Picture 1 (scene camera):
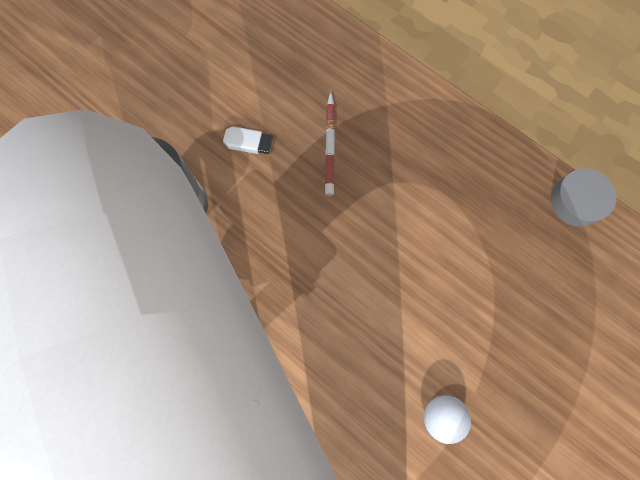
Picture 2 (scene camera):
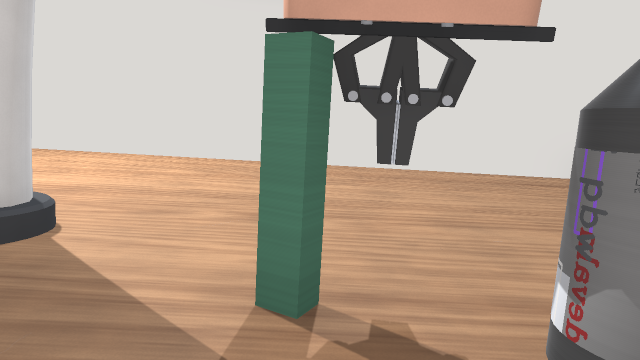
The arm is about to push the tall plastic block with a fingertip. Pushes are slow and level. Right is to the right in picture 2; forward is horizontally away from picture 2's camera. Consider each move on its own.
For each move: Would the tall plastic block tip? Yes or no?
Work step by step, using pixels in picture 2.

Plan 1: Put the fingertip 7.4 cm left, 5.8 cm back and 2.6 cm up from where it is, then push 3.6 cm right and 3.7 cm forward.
Center of mass: [293, 177]
Path: [215, 90] to [318, 101]
The push is 9.4 cm up, and the edge of the base is 1.0 cm past the center of mass.
Tipping takes table friction over about 0.1, and most tables have more.
Answer: Yes

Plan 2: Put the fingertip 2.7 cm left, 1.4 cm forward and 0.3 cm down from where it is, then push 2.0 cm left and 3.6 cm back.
Center of mass: [293, 177]
Path: [336, 159] to [294, 164]
The push is 6.6 cm up, and the edge of the base is 1.0 cm past the center of mass.
Tipping takes table friction over about 0.2, and most tables have more.
Answer: Yes
